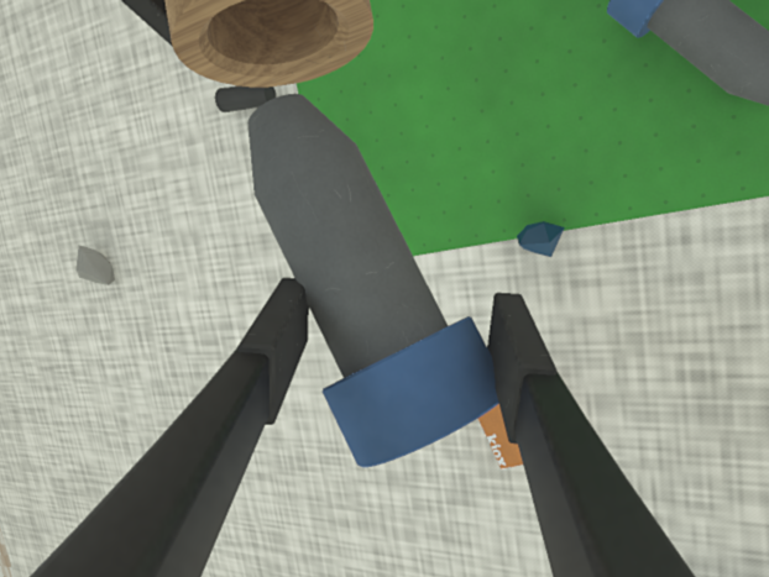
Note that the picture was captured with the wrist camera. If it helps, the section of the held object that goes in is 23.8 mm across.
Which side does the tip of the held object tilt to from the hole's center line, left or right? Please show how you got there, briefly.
Tip at (277, 112)
50 mm back along its center line: (382, 324)
If it were straight, that would be at (316, 346)
The difference has a component of 68.2 px right
At about 4.91 px/mm, that's 68.2 / 4.91 = 13.9 mm
Its rear end leans asin(13.9 / 50) = 16° that way, so its tip points left
=> Left
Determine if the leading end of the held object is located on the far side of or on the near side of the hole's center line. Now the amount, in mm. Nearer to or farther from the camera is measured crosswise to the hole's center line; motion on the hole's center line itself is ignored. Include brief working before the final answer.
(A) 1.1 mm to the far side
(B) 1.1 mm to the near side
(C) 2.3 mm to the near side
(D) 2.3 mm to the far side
Tip at (277, 112), hole at (275, 40)
Gap along the axis ≈ 17.3 mm
Pushed straight in, it lands at (264, 35)
Its miss has a component of 5.8 px to the near side
Scale that way ≈ 2.5 px/mm
Offset = 5.8 / 2.5 = 2.3 mm
=> C
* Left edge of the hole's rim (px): (209, 48)
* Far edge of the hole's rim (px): (280, 71)
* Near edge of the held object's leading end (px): (274, 98)
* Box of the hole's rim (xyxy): [208, 1, 339, 72]
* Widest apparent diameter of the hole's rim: 132 px
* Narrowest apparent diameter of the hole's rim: 70 px
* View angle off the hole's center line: 61°
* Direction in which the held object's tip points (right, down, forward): [-0.44, -0.89, 0.08]
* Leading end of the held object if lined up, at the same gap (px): (288, 115)
